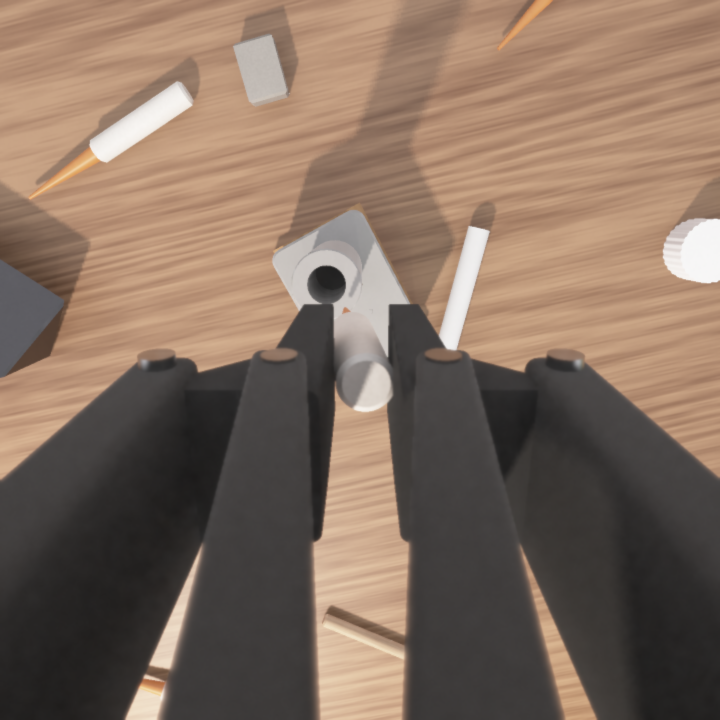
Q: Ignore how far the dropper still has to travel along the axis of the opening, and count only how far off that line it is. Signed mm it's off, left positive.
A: -5.4 mm

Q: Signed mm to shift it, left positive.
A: 5.4 mm

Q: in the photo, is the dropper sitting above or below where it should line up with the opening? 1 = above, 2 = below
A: 2

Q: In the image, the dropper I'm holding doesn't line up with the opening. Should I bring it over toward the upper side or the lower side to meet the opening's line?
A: upper

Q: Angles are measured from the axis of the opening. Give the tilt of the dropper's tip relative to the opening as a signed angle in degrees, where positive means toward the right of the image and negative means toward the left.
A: -4°

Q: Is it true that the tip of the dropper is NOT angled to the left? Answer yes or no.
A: no
